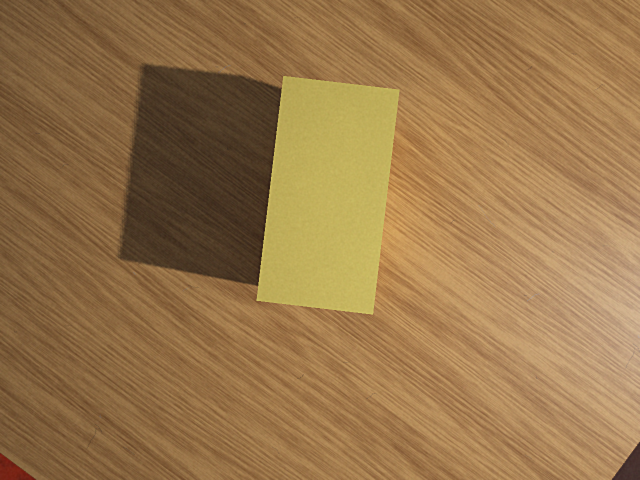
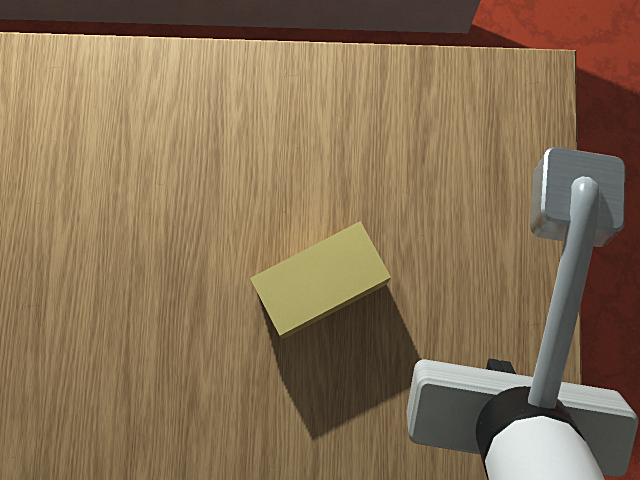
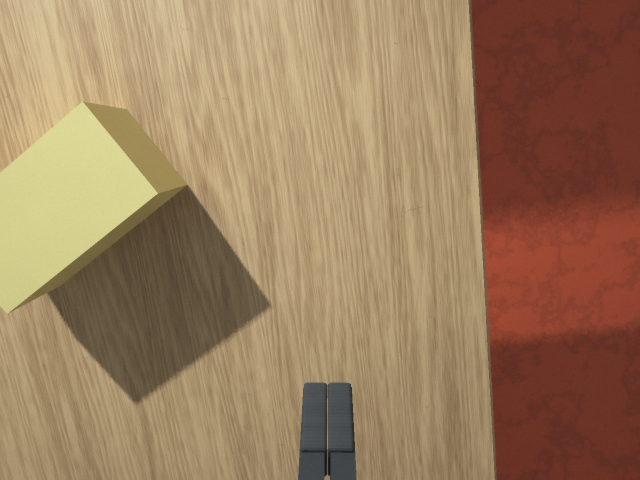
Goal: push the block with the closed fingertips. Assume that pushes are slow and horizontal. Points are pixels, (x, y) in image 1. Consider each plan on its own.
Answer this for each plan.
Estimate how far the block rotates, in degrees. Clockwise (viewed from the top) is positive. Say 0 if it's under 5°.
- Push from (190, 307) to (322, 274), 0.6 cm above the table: -28
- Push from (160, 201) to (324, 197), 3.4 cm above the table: 0
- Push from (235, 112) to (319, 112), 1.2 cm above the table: 19
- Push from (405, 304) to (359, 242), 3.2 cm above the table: 19
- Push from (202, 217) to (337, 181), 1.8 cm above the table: 30
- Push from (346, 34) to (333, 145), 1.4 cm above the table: 0
